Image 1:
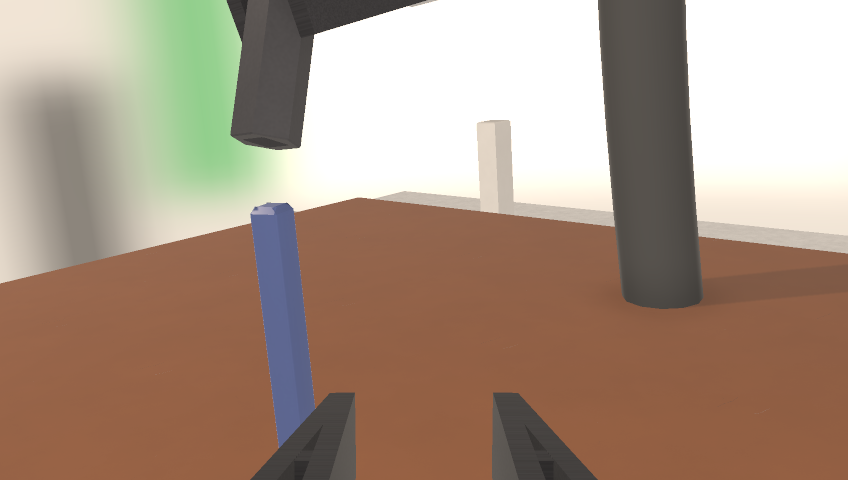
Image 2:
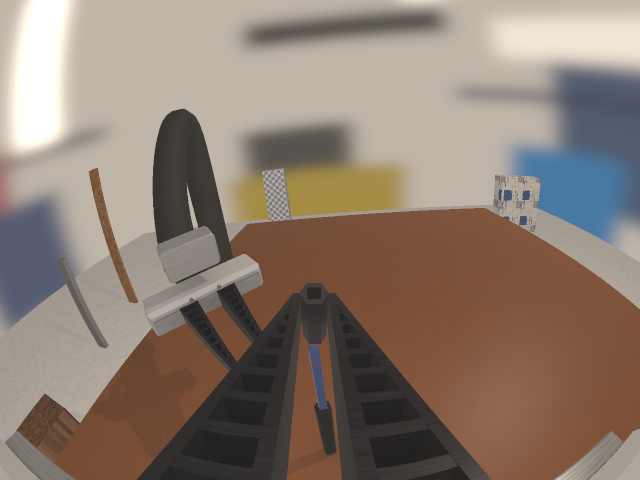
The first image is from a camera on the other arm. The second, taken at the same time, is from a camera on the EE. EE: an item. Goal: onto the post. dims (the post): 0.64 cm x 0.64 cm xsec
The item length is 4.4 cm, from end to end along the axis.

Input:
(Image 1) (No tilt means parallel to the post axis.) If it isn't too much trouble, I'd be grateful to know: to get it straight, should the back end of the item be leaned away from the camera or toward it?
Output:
Toward
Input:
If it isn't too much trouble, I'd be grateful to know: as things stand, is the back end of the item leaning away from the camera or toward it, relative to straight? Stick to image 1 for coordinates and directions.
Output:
Away
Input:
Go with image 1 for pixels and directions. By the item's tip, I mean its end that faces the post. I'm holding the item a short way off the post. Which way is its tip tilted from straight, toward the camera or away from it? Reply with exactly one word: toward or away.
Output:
toward
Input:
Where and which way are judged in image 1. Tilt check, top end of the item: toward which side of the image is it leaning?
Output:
Right
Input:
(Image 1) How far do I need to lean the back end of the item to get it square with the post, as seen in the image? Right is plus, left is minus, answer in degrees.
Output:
-13°
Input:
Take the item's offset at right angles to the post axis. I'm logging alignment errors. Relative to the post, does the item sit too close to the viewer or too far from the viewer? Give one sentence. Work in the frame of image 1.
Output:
It sits too far from the viewer.
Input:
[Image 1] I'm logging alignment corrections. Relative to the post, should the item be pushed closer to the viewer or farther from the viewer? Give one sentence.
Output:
It should be pushed closer to the viewer.
